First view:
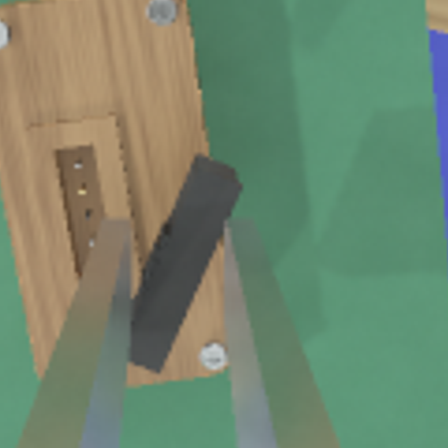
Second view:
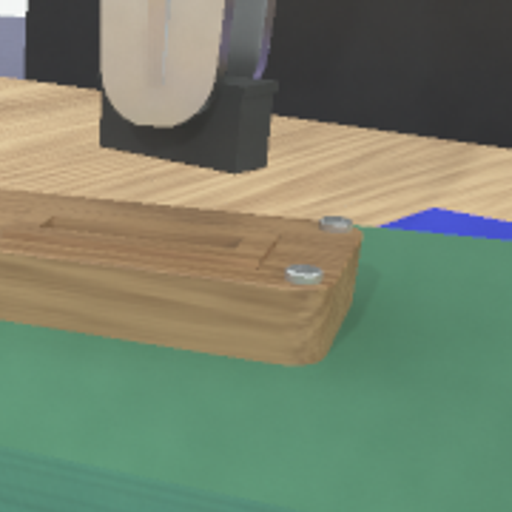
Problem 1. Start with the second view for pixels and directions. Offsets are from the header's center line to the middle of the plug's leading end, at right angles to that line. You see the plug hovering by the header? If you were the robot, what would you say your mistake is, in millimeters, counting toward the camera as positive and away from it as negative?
-18.8 mm
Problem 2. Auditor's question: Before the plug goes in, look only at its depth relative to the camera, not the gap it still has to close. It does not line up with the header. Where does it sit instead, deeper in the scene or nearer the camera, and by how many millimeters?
Deeper in the scene, 18.8 mm
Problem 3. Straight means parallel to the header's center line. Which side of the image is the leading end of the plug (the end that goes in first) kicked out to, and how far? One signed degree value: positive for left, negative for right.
-2°
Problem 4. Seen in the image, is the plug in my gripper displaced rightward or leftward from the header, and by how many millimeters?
Rightward, 6.4 mm
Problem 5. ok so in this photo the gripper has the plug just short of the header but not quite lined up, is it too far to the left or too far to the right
too far to the right
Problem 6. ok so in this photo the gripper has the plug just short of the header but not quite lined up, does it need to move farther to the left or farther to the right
farther to the left
